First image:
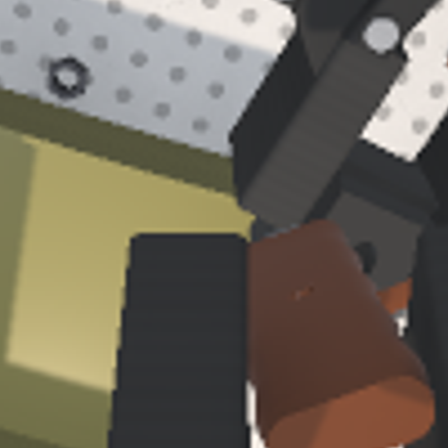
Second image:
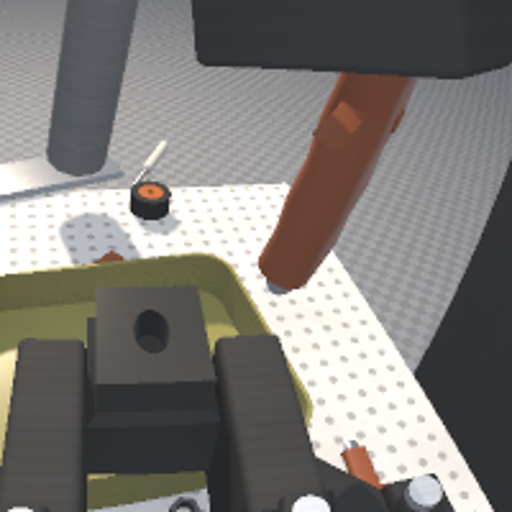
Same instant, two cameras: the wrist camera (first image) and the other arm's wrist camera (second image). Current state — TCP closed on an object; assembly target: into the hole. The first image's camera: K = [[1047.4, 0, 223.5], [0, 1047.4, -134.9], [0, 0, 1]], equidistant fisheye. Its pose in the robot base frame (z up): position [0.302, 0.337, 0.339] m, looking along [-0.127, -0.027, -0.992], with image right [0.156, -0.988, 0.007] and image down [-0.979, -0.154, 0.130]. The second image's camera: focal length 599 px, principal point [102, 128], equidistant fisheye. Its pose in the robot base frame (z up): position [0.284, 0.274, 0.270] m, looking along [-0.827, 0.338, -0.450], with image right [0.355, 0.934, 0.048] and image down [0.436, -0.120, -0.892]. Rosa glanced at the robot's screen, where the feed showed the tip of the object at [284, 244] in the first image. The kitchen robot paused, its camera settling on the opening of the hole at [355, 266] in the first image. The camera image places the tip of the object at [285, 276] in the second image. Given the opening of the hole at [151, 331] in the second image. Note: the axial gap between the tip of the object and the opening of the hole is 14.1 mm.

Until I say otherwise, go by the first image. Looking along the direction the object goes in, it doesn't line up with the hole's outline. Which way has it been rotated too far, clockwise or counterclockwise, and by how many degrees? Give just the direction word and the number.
clockwise 42.0
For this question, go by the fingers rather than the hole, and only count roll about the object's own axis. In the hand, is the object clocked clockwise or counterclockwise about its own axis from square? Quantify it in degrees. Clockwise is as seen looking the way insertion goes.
counterclockwise, 18.6°
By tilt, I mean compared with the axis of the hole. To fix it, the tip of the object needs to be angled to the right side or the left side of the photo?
It needs to be angled to the right side.
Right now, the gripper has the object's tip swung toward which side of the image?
Left
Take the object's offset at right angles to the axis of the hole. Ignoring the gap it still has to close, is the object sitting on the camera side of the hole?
Yes
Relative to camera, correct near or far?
Far
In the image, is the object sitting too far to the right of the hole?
No
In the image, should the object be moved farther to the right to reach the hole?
Yes
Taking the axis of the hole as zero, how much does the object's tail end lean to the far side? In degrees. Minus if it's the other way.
-13.2
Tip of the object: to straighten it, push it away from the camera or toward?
Toward
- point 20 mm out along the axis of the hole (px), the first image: [379, 344]
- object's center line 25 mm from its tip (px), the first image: [308, 310]
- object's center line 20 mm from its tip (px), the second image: [342, 162]
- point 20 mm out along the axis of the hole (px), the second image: [159, 221]
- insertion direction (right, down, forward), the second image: [0.00, 0.90, 0.45]
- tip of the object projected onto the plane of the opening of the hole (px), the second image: [267, 349]
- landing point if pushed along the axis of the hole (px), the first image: [274, 195]
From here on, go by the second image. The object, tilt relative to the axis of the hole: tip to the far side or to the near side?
far side
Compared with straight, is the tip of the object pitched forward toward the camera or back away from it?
The tip is pitched back away from the camera.
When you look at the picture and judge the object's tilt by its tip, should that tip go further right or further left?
The tip should go further right.
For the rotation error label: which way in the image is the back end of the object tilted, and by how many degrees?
Right, 9.5°
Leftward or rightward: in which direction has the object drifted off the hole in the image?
Rightward
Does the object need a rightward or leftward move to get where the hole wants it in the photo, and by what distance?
Leftward, 17 mm
